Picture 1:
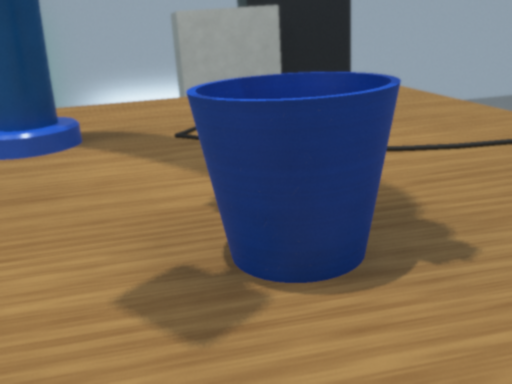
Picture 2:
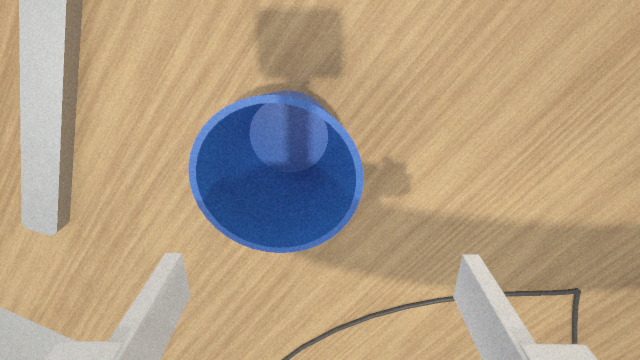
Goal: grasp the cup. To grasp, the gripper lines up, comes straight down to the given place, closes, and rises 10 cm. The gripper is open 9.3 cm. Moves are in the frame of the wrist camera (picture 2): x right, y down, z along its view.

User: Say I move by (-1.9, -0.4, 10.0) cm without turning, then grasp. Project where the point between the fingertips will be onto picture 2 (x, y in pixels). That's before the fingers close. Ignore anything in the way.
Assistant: (291, 223)

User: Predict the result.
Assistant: A finger catches its edge, and pushes it aside.

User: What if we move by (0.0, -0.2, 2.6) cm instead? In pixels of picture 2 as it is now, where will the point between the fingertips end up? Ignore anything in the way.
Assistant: (321, 252)
